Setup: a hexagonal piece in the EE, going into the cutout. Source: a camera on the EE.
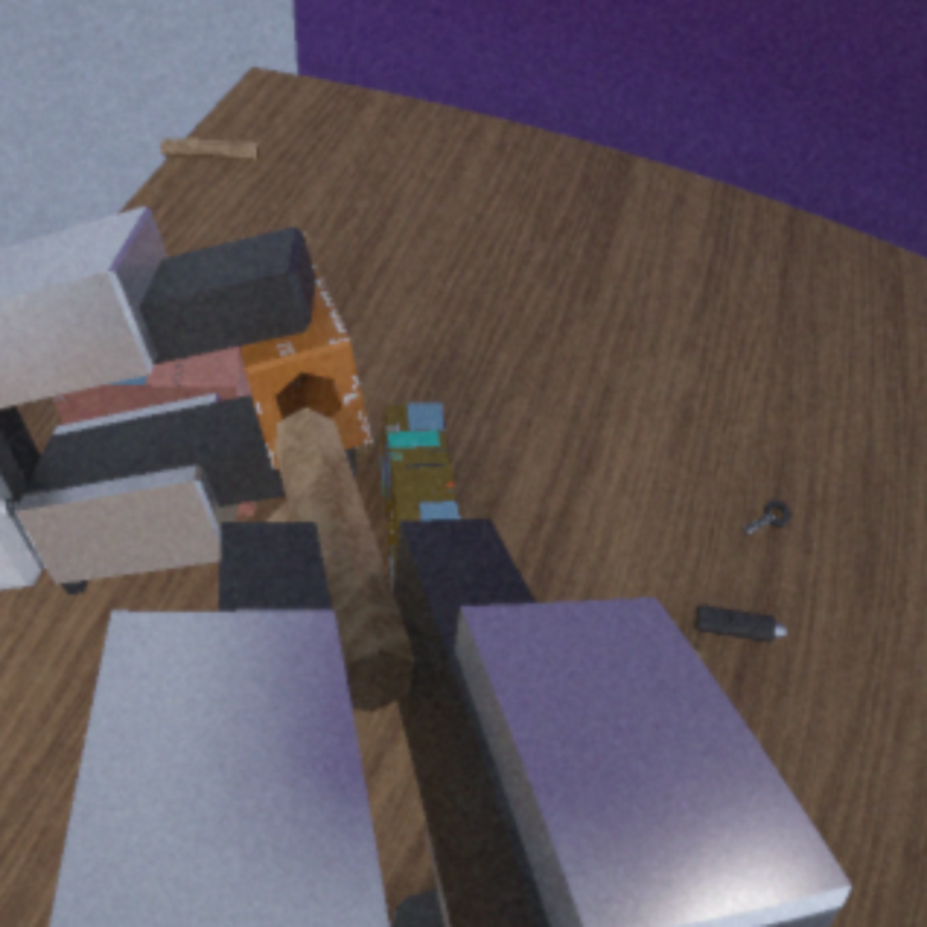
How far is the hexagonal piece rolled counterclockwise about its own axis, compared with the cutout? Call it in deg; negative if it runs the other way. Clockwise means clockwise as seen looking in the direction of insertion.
-14
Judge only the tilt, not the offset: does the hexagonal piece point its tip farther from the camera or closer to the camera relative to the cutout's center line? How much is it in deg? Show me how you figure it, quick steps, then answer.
Tip at (304, 435)
50 mm back along its center line: (358, 624)
If it were straight, that would be at (358, 624)
The difference has a component of 0.0 px closer to the camera
At about 5.02 px/mm, that's 0.0 / 5.02 = 0.0 mm
Its rear end leans asin(0.0 / 50) = 0° that way
Answer: 0°
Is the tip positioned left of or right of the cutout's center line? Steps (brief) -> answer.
Tip at (304, 435), cutout at (308, 402)
Gap along the axis ≈ 11.2 mm
Pushed straight in, it lands at (295, 405)
Its miss has a component of 13.4 px left
Scale that way ≈ 5.16 px/mm
Offset = 13.4 / 5.16 = 2.6 mm
Answer: Left
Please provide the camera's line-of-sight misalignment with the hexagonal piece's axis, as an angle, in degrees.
33°
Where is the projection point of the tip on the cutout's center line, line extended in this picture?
(318, 432)
